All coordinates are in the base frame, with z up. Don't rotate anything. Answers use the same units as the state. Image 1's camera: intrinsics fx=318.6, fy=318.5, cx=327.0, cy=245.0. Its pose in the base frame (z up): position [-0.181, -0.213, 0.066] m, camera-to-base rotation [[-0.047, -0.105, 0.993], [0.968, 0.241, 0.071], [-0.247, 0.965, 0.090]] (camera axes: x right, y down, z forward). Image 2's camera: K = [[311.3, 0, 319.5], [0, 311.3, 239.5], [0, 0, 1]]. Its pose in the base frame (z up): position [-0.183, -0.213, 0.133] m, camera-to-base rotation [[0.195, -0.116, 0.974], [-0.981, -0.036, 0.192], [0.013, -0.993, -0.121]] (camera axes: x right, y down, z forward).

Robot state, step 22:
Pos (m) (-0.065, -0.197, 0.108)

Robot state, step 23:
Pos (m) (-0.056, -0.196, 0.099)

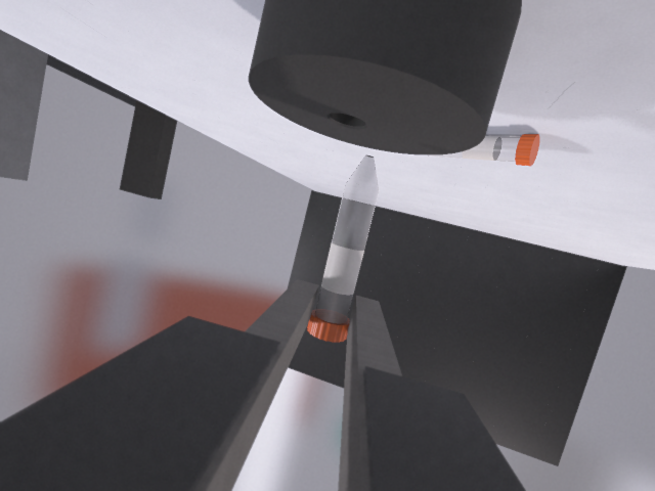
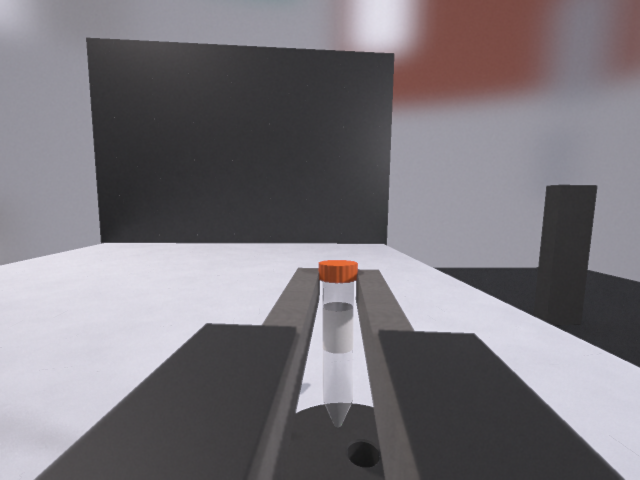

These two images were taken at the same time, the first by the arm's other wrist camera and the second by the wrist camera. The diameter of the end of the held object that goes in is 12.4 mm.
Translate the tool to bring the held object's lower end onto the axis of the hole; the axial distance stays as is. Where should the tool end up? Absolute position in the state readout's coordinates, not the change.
(-0.058, -0.207, 0.099)

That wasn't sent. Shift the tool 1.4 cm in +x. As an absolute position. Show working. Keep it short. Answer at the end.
Now at (-0.056, -0.196, 0.099)
Move by (0.014, 0.000, 0.000)
x: -0.056 + 0.014 = -0.042
y: -0.196 + 0.000 = -0.196
z: 0.099 + 0.000 = 0.099
Answer: (-0.042, -0.196, 0.099)
